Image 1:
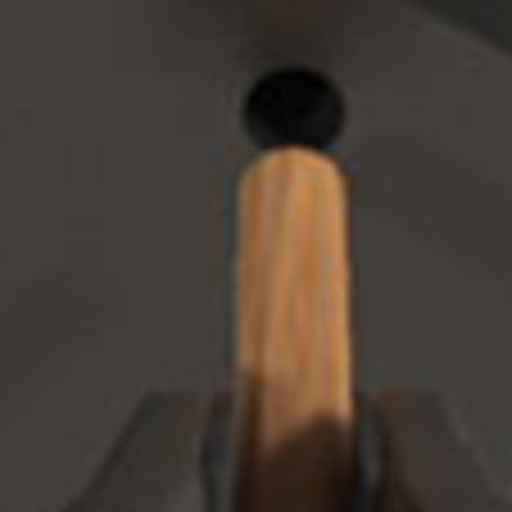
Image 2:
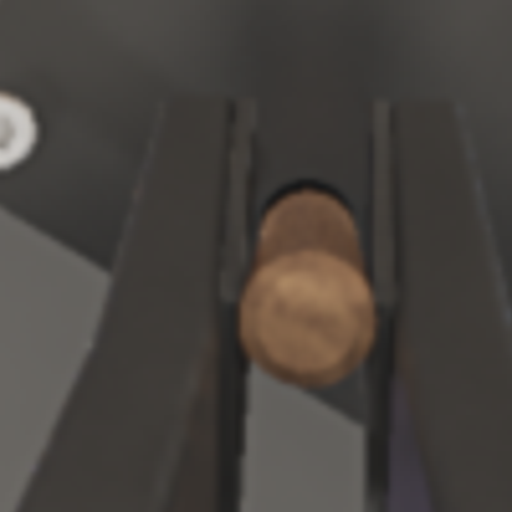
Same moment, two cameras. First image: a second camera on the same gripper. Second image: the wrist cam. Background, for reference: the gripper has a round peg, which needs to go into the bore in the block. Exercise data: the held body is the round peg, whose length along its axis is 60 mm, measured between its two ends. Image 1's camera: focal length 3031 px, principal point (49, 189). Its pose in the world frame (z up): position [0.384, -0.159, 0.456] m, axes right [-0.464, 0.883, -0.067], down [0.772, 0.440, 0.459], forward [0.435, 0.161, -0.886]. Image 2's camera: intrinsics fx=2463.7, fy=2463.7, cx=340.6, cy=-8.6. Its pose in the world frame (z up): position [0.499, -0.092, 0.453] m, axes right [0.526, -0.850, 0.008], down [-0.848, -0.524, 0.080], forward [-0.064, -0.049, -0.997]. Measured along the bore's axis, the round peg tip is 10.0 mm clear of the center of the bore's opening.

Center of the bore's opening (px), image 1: (293, 113)
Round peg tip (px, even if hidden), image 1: (291, 185)
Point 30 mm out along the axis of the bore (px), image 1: (295, 316)
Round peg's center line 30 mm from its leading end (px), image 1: (293, 450)
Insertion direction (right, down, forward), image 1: [0.07, -0.46, 0.89]
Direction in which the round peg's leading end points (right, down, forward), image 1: [0.06, -0.55, 0.83]
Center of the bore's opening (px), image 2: (306, 226)
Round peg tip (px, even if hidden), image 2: (308, 238)
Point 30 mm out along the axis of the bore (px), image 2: (304, 301)
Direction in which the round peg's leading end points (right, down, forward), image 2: [-0.01, 0.03, 1.00]
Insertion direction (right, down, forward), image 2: [-0.01, -0.08, 1.00]
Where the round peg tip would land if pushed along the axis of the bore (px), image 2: (309, 216)
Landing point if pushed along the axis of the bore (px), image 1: (291, 123)
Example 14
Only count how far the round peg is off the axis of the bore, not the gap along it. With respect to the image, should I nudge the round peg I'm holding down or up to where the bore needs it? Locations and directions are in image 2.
down
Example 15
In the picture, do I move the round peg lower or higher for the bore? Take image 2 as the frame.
Move it lower in the picture.
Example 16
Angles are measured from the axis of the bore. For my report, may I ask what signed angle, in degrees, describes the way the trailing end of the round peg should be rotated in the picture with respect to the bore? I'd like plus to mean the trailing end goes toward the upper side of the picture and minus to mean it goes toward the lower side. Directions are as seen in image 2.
-6°
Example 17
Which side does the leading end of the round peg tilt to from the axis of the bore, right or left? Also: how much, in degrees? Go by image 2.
0°
